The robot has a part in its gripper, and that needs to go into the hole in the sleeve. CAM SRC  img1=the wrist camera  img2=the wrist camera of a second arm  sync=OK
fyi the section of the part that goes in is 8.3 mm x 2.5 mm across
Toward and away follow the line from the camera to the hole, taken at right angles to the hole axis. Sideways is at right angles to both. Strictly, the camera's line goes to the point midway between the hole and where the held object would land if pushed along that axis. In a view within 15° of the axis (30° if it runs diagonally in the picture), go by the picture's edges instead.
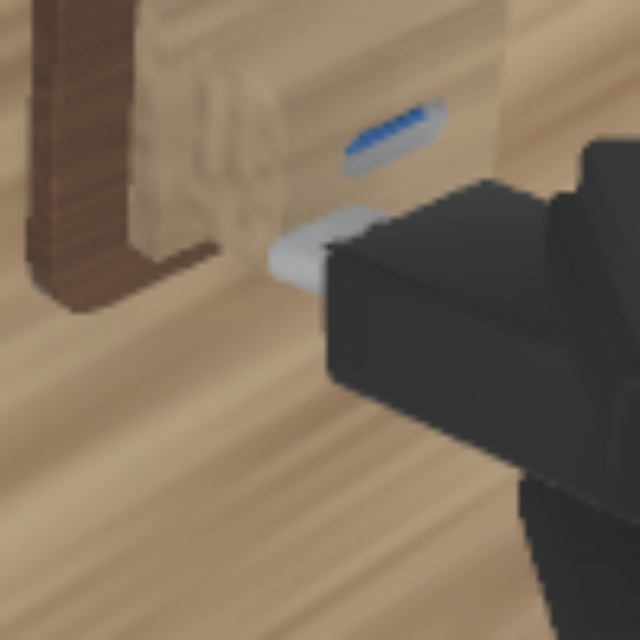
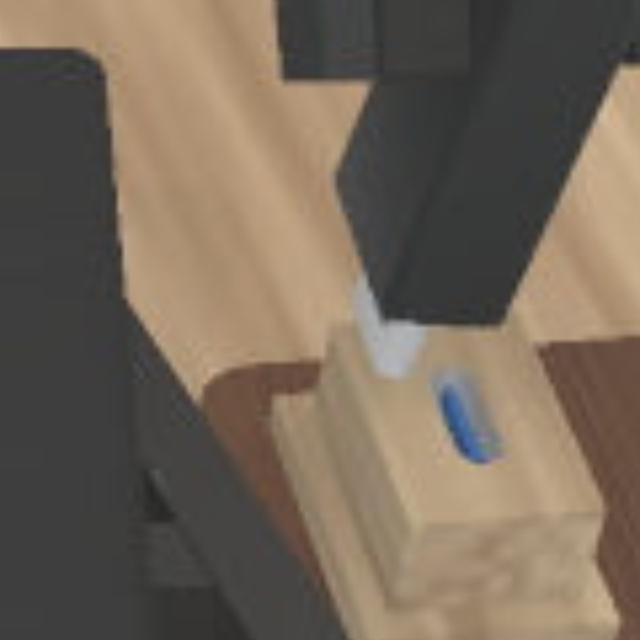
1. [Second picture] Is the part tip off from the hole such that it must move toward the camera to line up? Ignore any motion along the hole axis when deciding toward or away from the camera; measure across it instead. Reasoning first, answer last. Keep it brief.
The second picture: leading end at (379, 337), hole at (465, 414)
The first picture: leading end at (315, 238), hole at (395, 138)
Let g be the gap along the axis, d the offset away from the second picture's camera, and s the offset to the right in the second picture
s ≈ -6.4 mm
In the second picture it looks 3.5 mm out along the axis: 0.75 g + 0.67 d + 0.01 s = 3.5
In the first picture it looks -1.2 mm out along the axis: 0.83 g - 0.54 d - 0.13 s = -1.2
Solving: g = 0.6 mm, d = 4.7 mm
So: yes
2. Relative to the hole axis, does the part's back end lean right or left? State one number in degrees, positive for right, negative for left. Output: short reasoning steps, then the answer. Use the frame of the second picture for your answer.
Leading end at (379, 337)
20 mm back along its center line: (483, 92)
If it were straight, that would be at (434, 90)
The difference has a component of 48.0 px right
At about 16.81 px/mm, that's 48.0 / 16.81 = 2.9 mm
Its back end leans asin(2.9 / 20) = 8° that way, so its leading end points left
So: 8
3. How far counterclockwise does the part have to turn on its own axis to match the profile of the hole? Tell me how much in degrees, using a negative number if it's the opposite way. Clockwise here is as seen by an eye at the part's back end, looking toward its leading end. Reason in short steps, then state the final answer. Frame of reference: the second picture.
Across its leading end, its midline runs from (361, 335) to (397, 338)
Matched to the hole, that would run from (361, 336) to (397, 338)
So it's rolled about 2° clockwise
So: 2
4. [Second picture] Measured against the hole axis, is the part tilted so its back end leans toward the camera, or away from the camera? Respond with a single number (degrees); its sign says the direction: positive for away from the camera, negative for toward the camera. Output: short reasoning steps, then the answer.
If it were straight, the part would be seen about 49° from end-on
It's seen about 53° from end-on
Its back end leans 53 - 49 = 4° away from the camera, so its leading end points toward the camera
So: 4
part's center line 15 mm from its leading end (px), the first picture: (516, 323)
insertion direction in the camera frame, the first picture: [-0.61, -0.32, 0.72]
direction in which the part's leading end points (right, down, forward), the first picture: [-0.62, -0.18, 0.77]
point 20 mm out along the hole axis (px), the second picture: (527, 168)
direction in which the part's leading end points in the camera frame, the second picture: [-0.22, 0.71, 0.67]
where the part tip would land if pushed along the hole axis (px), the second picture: (377, 344)
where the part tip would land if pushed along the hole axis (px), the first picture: (308, 233)
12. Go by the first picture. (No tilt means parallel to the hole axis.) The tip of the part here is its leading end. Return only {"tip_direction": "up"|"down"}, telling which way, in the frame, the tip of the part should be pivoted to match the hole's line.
{"tip_direction": "up"}
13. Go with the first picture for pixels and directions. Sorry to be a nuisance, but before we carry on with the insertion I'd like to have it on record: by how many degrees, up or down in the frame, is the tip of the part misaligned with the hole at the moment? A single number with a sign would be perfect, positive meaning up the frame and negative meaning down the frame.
-7°
